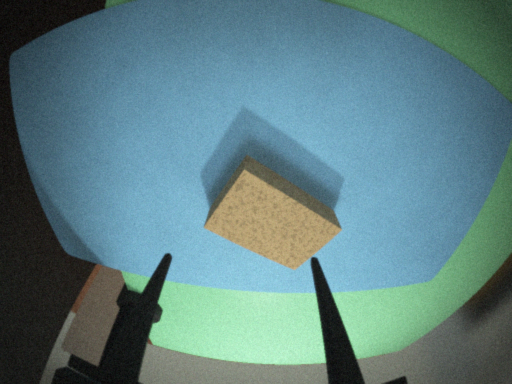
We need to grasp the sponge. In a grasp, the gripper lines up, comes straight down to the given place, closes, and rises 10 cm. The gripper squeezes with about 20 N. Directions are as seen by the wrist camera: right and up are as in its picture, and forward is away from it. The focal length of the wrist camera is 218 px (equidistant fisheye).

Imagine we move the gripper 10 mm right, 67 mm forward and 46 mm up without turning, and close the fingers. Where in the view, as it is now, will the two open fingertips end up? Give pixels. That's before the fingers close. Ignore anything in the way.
(212, 176) and (302, 176)

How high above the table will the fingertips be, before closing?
15 mm

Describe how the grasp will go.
It slips out as the fingers close.
